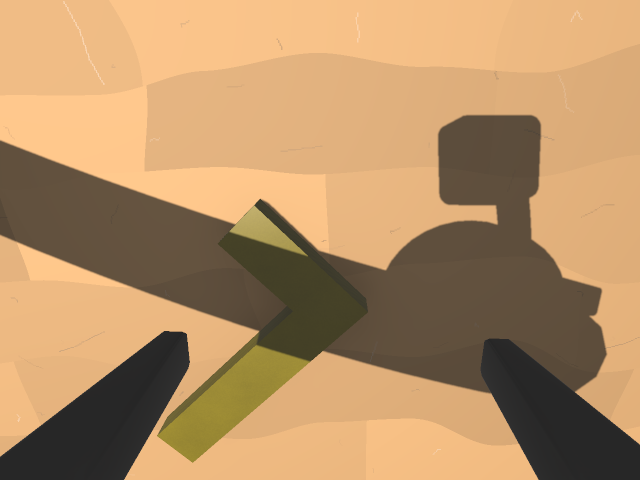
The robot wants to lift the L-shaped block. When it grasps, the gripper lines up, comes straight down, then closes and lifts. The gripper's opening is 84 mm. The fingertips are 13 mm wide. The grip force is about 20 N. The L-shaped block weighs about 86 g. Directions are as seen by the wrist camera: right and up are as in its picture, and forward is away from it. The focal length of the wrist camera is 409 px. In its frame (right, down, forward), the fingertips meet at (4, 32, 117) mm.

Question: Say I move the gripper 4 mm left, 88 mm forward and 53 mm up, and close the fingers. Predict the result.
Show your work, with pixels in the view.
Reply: Open fingertips: (236, 198) and (404, 199)
Their height above the table: 12 mm
Way in: clear.
The fingers overlap it by 4 mm from their tips.
They only catch its edge, so the first finger pushes it aside.
Answer: A finger catches its edge, and pushes it aside.
